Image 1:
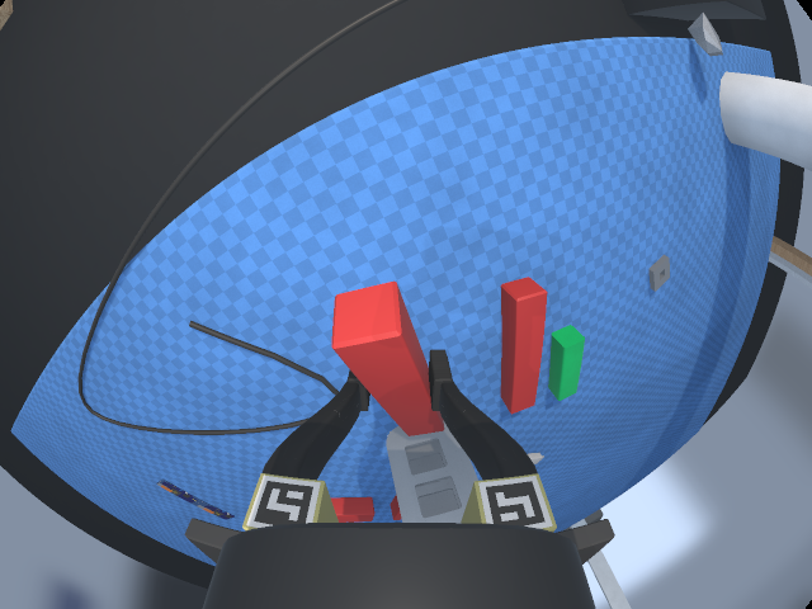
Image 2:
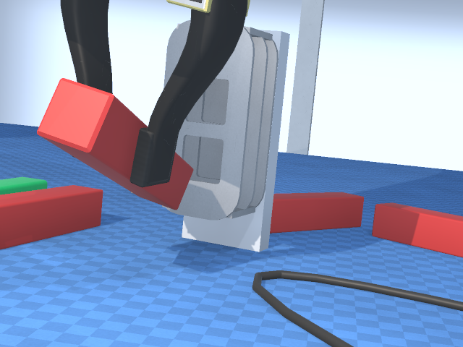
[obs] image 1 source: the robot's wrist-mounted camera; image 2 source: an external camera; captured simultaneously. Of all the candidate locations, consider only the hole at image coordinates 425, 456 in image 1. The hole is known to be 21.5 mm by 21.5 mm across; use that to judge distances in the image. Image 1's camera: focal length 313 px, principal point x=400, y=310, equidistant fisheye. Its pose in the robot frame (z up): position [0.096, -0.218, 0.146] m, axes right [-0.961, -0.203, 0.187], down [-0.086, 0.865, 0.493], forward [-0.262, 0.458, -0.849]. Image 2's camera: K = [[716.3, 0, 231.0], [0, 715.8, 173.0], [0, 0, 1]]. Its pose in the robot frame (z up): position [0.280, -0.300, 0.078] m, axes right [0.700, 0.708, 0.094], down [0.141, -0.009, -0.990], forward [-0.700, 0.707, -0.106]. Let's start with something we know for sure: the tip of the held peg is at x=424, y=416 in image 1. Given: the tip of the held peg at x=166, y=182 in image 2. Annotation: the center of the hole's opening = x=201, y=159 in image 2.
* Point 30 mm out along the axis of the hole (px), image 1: x=420, y=427
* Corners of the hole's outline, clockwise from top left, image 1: x=404, y=446, x=438, y=437, x=448, y=466, x=411, y=475
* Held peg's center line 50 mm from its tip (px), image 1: x=403, y=381
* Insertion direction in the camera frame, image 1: [0.15, 0.84, 0.52]
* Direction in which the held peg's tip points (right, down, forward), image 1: [0.24, 0.59, 0.77]
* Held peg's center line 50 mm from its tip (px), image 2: x=127, y=153
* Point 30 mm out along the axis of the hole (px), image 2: x=170, y=162
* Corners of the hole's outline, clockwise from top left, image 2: x=183, y=134, x=223, y=139, x=219, y=184, x=179, y=178
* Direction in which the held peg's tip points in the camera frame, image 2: [0.21, 0.24, 0.95]
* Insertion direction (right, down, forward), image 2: [0.41, -0.06, 0.91]
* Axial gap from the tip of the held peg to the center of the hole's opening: 24.7 mm
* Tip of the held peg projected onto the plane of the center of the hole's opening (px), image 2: x=191, y=179
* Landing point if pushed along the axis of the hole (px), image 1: x=428, y=441
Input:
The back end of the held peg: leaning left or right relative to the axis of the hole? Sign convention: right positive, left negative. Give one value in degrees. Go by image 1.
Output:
-7.4
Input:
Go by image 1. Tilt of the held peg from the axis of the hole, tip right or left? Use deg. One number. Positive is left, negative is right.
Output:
-7.4
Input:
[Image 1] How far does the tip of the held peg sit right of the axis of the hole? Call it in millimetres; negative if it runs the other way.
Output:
3.2
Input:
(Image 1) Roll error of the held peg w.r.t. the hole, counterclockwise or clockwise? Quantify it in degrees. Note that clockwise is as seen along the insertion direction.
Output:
Clockwise, 10.4°
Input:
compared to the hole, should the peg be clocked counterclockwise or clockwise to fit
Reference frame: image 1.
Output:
counterclockwise
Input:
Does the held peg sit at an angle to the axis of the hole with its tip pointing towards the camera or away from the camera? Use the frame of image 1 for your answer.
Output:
Away
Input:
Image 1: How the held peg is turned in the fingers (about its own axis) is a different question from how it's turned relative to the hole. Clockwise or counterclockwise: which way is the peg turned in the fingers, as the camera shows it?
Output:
counterclockwise
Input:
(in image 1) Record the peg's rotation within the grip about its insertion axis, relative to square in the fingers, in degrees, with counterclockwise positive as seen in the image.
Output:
+4.5°
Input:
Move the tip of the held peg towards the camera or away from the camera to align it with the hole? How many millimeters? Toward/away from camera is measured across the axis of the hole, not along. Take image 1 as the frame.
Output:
Towards, 10.6 mm
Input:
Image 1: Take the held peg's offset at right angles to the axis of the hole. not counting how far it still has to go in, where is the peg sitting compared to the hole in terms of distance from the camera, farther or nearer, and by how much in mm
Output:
farther, 10.6 mm
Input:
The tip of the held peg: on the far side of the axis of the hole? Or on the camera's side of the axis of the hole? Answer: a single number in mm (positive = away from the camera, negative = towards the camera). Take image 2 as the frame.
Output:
6.5
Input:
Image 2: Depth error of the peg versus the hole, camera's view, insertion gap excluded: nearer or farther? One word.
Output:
farther
